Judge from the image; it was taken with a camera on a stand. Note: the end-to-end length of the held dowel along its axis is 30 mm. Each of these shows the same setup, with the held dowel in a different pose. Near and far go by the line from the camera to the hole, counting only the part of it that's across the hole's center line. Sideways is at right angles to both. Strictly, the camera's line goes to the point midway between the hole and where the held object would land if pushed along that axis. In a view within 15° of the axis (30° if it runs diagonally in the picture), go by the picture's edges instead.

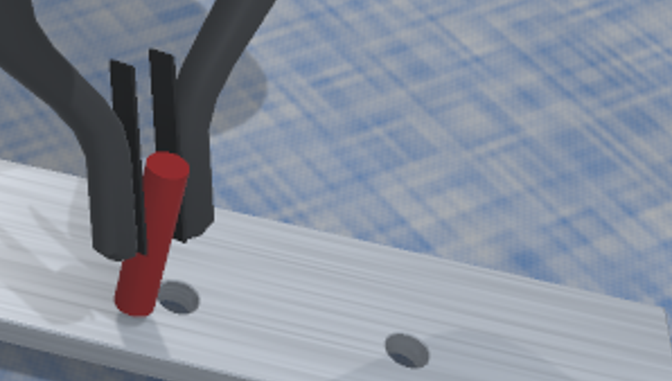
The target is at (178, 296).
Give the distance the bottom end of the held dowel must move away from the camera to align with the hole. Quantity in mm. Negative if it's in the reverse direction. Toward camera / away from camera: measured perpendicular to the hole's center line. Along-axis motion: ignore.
+7.2
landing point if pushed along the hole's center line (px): (131, 312)

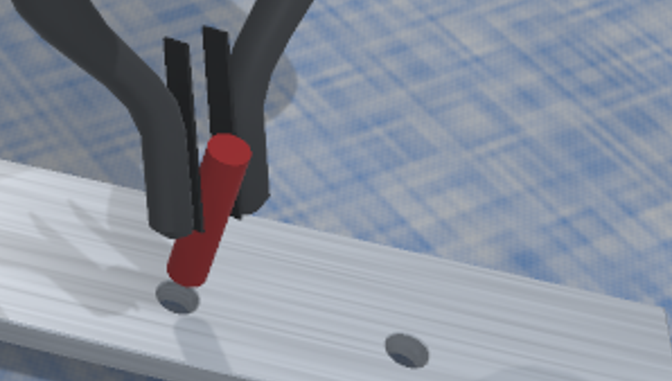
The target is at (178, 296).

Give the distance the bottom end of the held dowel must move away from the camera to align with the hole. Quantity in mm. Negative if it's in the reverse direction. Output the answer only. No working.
0.0
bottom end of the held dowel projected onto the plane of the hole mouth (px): (178, 296)

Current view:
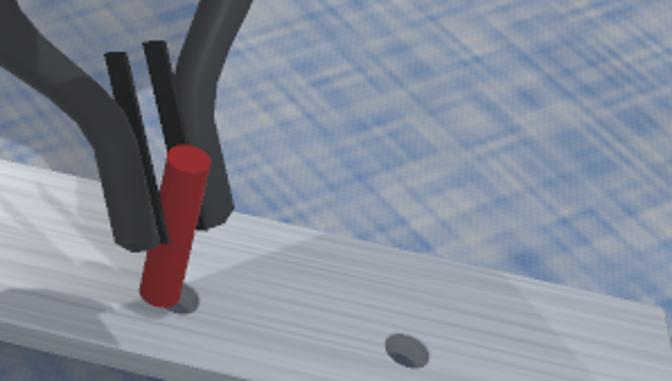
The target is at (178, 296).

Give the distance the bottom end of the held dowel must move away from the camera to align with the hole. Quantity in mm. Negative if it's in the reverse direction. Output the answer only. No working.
+3.6
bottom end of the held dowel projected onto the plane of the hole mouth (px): (155, 304)

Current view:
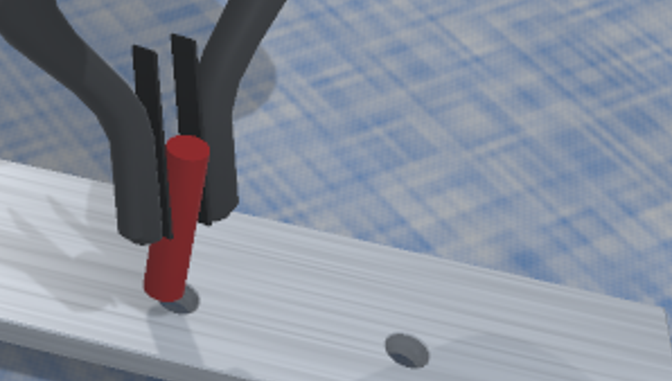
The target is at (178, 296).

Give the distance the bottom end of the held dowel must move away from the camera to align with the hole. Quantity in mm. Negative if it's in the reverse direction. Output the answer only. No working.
+2.9
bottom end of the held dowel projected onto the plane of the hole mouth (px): (158, 302)

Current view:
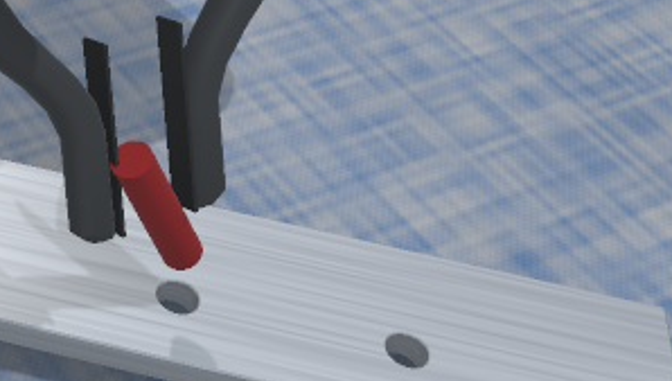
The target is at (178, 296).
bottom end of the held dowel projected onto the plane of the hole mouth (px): (168, 293)

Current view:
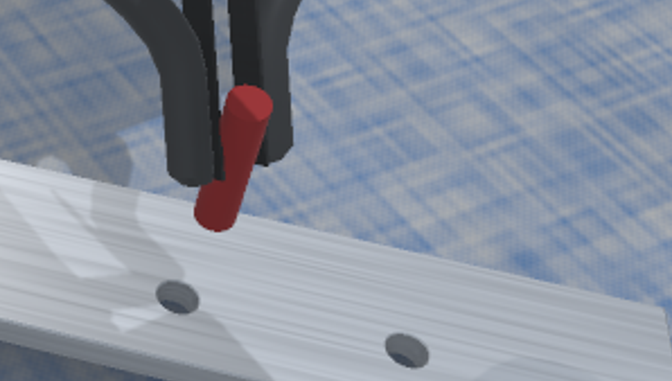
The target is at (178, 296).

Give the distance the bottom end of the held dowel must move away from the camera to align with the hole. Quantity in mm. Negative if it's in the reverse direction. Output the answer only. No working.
-0.7
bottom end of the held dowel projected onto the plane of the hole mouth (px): (185, 296)

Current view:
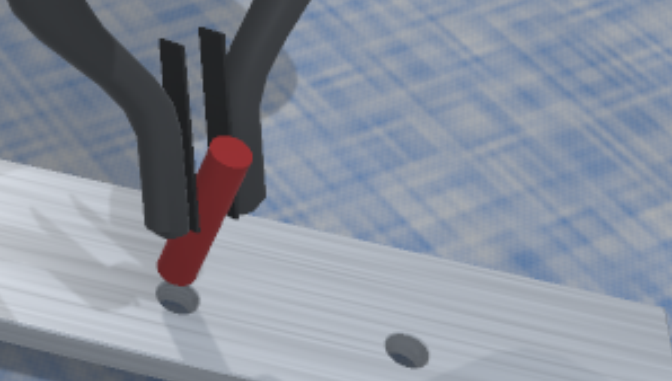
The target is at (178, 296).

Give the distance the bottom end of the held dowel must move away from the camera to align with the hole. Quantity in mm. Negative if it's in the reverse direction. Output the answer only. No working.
-0.9
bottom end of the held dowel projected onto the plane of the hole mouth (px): (169, 289)

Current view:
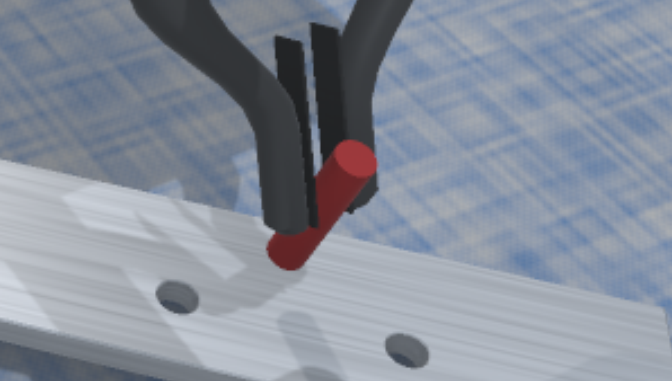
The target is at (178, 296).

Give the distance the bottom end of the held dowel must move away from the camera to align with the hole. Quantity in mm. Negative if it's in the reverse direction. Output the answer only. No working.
-11.9
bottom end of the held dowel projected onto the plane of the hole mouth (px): (274, 282)
